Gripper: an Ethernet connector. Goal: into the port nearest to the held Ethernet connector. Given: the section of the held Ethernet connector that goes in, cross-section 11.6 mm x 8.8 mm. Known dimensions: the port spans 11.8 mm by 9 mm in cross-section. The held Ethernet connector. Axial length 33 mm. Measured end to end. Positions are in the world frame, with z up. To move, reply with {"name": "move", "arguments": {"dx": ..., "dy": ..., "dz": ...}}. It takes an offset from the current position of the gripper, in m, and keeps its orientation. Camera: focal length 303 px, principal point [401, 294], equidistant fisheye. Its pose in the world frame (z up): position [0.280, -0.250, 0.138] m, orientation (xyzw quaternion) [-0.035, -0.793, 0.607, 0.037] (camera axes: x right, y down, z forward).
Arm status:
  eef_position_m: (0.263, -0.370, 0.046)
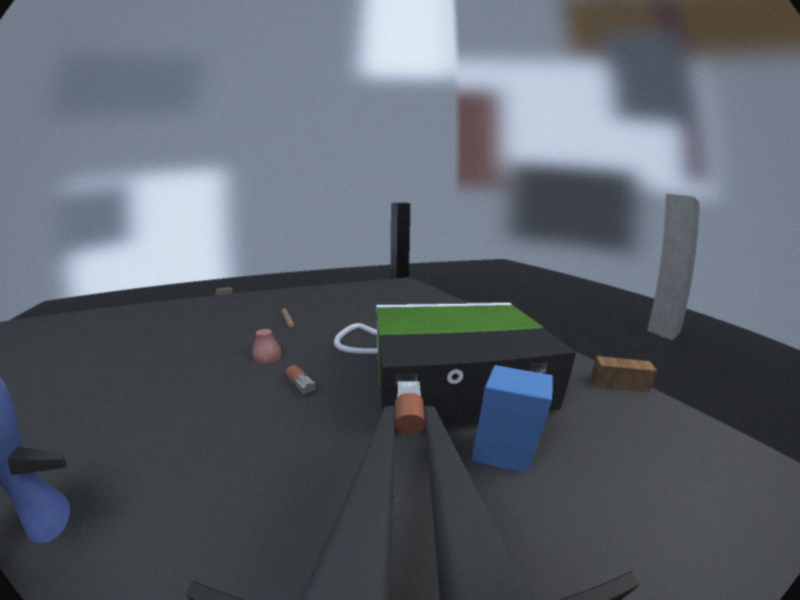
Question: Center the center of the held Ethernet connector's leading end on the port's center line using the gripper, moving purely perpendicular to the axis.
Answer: {"name": "move", "arguments": {"dx": 0.000, "dy": 0.000, "dz": -0.002}}
